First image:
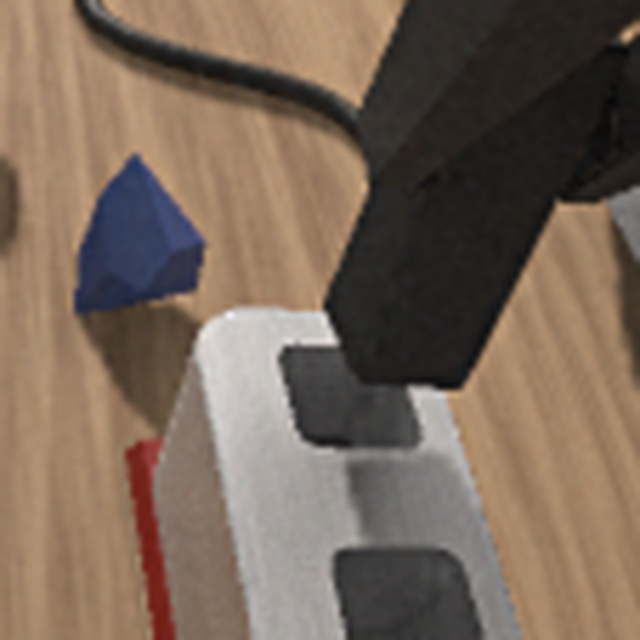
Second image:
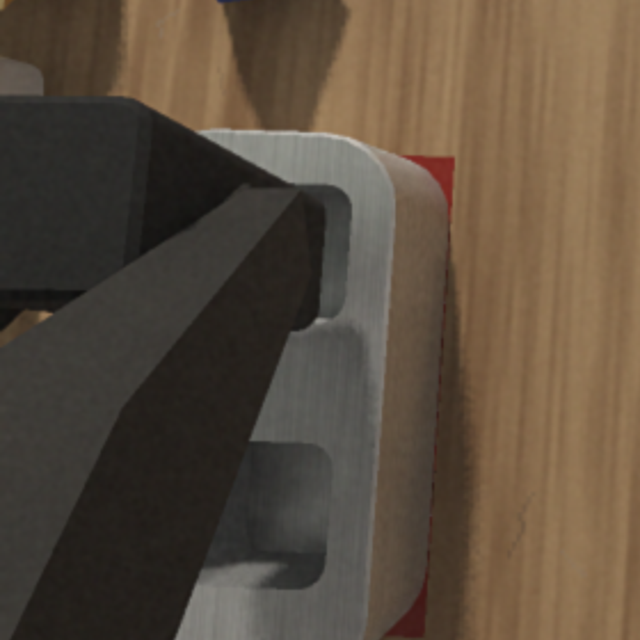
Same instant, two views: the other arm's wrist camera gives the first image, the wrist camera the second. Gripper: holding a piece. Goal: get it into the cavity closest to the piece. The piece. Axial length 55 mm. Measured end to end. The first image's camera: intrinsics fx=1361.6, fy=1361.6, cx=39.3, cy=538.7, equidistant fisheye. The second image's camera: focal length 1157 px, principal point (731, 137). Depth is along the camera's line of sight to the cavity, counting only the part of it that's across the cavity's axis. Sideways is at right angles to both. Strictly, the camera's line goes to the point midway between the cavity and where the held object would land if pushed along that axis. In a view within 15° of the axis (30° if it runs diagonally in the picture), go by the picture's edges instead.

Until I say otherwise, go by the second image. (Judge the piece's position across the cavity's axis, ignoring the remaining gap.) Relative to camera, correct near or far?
Far
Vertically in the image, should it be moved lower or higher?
Higher
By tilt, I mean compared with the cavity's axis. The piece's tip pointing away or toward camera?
away
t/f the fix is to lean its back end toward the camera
false
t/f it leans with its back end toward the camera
true
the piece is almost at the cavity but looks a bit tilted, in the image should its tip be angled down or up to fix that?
its tip should be angled up.
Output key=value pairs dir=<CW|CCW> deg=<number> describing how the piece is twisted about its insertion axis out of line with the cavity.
dir=CCW deg=2
